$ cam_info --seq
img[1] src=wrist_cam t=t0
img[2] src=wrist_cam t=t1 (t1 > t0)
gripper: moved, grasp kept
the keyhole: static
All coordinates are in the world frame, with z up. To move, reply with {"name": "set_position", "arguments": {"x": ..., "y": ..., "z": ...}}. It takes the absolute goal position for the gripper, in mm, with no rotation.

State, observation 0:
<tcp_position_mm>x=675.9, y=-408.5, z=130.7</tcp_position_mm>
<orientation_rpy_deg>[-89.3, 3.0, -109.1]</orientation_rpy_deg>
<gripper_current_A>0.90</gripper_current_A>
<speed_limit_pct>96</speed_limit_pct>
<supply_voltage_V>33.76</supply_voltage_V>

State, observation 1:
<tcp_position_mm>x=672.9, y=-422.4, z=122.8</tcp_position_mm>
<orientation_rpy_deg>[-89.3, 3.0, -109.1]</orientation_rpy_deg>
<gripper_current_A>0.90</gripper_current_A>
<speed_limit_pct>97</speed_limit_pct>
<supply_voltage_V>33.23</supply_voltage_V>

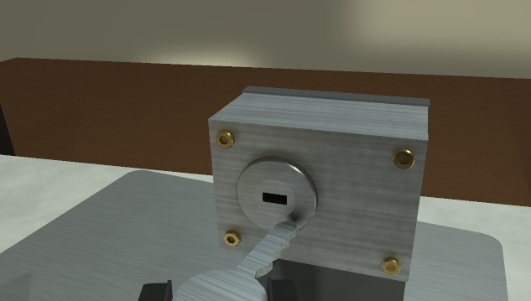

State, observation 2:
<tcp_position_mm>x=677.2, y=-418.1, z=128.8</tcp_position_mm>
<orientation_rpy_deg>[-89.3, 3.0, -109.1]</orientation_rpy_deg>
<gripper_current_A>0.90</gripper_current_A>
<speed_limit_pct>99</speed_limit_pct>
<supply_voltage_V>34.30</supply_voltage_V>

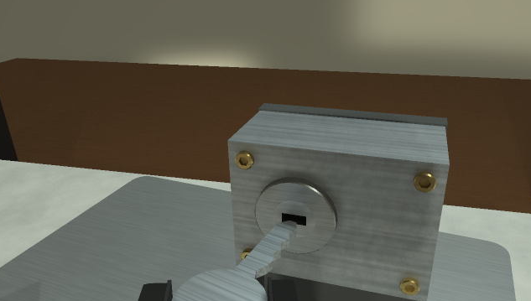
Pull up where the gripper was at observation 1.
x=672.9, y=-422.4, z=122.8
